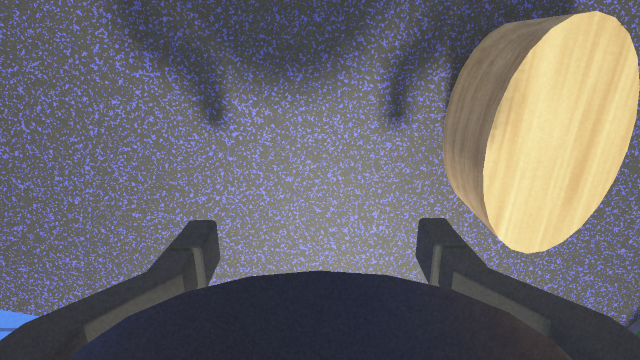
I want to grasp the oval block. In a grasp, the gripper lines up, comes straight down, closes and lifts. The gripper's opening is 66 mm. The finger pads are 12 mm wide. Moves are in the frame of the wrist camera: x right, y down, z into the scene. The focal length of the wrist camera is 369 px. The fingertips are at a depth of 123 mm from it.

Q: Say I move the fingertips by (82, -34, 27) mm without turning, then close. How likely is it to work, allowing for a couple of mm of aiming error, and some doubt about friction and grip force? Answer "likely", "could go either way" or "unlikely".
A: likely

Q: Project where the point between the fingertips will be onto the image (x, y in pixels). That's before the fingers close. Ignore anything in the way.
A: (519, 144)

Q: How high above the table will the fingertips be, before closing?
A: 21 mm

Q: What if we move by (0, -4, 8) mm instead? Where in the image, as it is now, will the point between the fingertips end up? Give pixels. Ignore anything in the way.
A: (318, 225)

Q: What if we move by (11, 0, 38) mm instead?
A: (344, 225)
